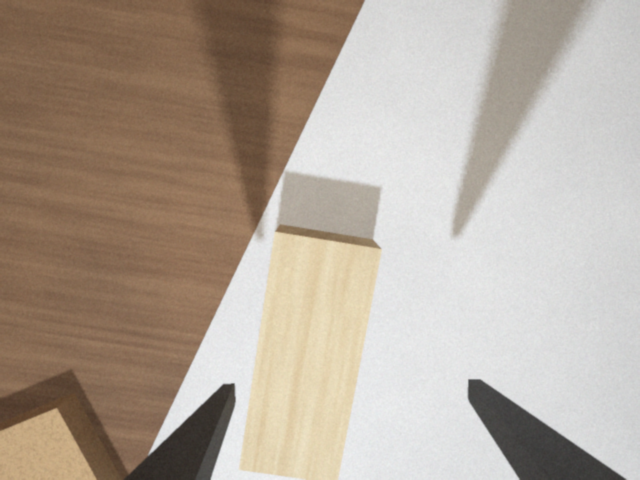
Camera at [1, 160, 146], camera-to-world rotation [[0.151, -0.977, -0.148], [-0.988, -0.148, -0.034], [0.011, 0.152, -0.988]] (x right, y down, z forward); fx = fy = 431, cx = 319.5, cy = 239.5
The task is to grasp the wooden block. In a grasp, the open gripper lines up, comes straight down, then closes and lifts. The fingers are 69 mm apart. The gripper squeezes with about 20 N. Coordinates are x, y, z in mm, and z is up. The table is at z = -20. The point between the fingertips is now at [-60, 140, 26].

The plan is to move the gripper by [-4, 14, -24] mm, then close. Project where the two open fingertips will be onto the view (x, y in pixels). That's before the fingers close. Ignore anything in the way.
[205, 362] and [401, 359]

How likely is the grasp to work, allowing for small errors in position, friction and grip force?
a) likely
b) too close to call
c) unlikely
b

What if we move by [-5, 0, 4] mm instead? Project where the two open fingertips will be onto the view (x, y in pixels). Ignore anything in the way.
[230, 415] and [469, 411]

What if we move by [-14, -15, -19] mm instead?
[282, 408] and [481, 405]

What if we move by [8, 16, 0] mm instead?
[183, 358] and [419, 354]

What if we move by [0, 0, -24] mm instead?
[247, 358] and [443, 354]
